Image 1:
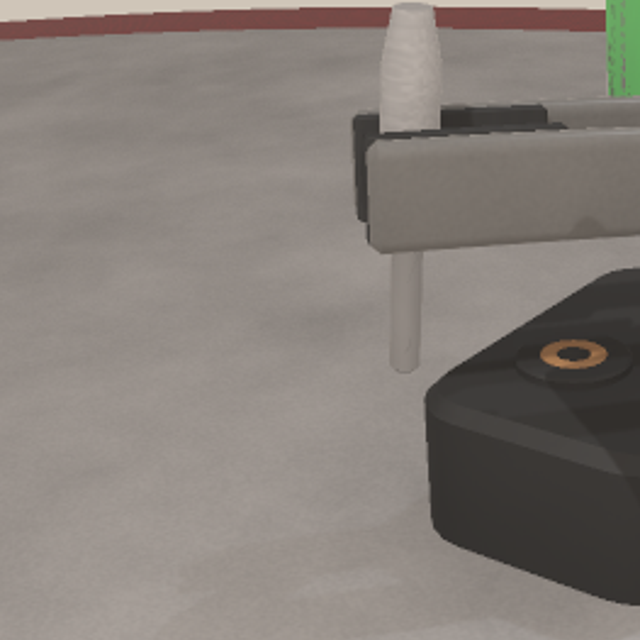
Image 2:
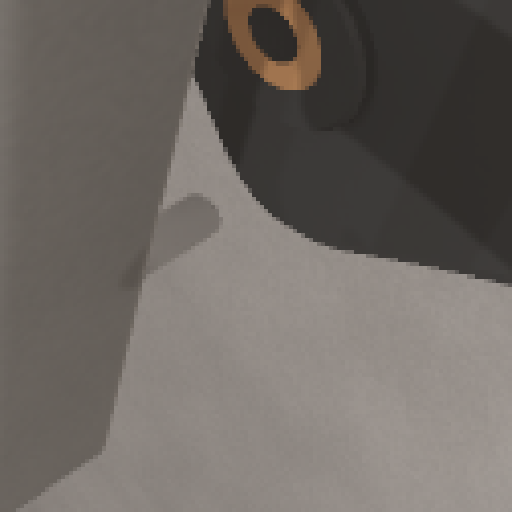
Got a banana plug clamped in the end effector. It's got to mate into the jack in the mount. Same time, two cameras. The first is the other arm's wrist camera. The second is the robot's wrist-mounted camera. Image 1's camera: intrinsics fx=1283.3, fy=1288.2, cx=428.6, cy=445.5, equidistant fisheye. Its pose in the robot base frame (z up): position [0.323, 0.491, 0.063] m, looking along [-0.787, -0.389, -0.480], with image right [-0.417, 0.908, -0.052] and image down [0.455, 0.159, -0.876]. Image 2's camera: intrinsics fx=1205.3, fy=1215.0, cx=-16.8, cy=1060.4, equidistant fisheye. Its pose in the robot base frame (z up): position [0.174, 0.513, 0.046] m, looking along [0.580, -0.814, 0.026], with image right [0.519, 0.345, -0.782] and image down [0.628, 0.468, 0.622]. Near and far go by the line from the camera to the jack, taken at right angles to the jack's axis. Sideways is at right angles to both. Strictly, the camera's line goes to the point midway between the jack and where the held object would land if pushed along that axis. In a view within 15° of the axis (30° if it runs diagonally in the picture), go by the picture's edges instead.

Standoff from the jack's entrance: 0.3 mm
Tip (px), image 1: (404,367)
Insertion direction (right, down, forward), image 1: [0.05, 0.88, 0.48]
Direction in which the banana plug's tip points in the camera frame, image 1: [-0.03, 0.85, 0.53]
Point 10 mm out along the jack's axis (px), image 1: (573,284)
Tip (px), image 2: (207,210)
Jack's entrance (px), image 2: (273,34)
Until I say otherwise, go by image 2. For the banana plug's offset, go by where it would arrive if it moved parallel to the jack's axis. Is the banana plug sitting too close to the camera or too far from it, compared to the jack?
Too far
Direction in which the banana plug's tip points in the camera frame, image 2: [0.74, -0.67, 0.04]
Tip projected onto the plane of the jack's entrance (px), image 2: (210,209)
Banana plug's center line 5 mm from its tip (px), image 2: (166,236)
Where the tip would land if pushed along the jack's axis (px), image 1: (404,369)
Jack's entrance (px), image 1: (573,354)
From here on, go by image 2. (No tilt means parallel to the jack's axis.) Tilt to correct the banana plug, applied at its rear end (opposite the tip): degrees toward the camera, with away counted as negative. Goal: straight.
-5.4°
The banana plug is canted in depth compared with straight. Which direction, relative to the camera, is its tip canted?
Away from the camera
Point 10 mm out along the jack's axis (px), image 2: (163,84)
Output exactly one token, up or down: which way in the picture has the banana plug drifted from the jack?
down
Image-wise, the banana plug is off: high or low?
Low
